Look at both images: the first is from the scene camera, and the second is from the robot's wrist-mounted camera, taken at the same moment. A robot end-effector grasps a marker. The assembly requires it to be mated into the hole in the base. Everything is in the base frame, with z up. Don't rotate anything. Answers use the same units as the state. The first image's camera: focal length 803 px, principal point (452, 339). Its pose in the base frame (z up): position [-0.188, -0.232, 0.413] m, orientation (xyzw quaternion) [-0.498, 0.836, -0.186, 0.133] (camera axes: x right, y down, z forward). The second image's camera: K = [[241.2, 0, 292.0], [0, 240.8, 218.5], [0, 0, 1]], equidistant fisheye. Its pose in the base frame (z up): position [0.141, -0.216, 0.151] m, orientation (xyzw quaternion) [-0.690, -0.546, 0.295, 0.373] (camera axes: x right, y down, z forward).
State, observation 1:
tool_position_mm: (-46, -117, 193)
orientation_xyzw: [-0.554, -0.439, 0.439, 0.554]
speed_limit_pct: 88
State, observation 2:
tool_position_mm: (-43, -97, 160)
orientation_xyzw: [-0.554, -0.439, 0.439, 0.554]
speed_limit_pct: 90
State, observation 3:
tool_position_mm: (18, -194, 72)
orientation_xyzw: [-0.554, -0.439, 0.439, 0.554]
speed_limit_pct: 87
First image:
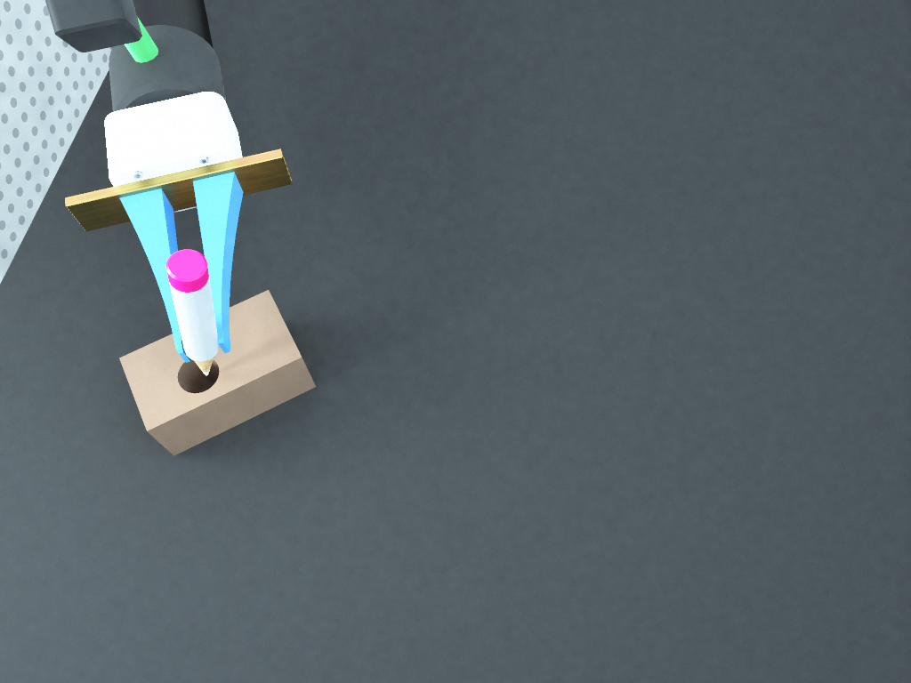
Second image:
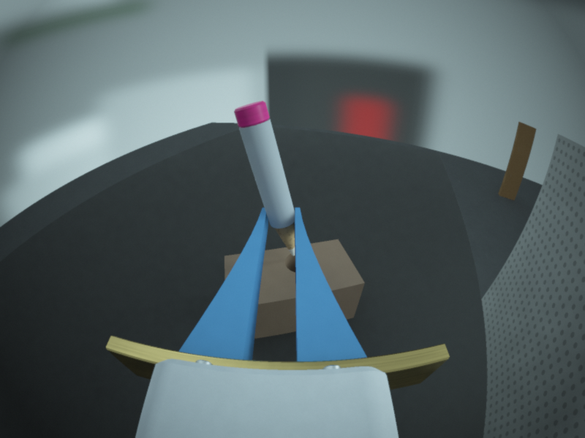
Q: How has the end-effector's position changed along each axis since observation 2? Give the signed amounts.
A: (61, -97, -88)
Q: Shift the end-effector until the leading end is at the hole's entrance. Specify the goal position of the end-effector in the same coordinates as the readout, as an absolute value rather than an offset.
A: (22, -190, 69)
